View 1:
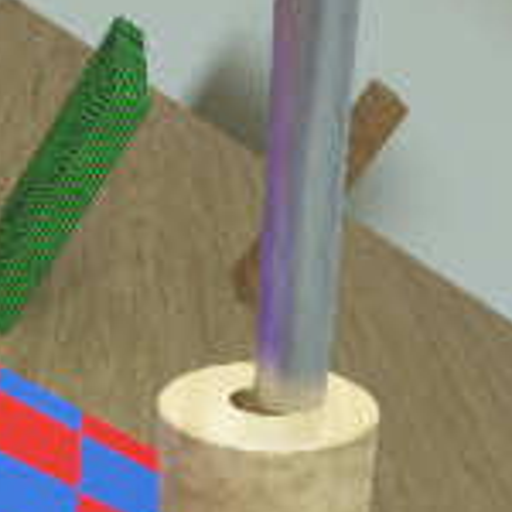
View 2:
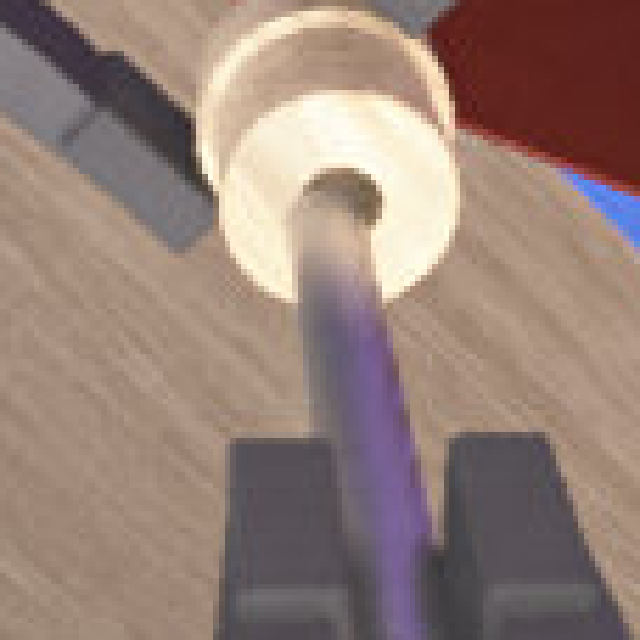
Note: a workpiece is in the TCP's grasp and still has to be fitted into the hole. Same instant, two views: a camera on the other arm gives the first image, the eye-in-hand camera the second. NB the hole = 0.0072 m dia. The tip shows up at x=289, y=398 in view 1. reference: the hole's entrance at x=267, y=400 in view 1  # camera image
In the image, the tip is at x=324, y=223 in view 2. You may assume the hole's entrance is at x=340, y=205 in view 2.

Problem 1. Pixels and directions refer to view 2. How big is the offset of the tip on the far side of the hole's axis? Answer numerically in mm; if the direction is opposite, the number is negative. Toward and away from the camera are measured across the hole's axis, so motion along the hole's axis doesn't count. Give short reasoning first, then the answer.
View 2: tip at x=324, y=223, hole at x=340, y=205
View 1: tip at x=289, y=398, hole at x=267, y=400
Let g be the gap along the axis, d the offset away from view 2's camera, and s the offset to the right in view 2
s ≈ -1.5 mm
In view 2 it looks 1.2 mm out along the axis: 0.44 g + 0.9 d + 0.01 s = 1.2
In view 1 it looks 0.3 mm out along the axis: 0.92 g + 0.34 d + 0.17 s = 0.3
Solving: g = 0.1 mm, d = 1.3 mm
Final answer: 1.3

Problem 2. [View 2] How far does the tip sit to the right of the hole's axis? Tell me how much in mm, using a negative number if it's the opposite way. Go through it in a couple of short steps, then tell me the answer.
Tip at x=324, y=223, hole at x=340, y=205
Gap along the axis ≈ 0.2 mm
Pushed straight in, it lands at x=324, y=222
Its miss has a component of 18.6 px to the left
Scale that way ≈ 12.07 px/mm
Offset = 18.6 / 12.07 = 1.5 mm
Final answer: -1.5
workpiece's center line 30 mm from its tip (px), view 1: x=313, y=53
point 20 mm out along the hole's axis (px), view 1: x=280, y=181
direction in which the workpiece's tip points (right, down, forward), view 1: [-0.01, 0.91, 0.42]
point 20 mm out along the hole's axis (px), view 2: x=363, y=323
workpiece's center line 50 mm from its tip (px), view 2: x=390, y=598
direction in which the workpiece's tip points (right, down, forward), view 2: [-0.04, -0.48, 0.88]
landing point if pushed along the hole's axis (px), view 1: x=289, y=399
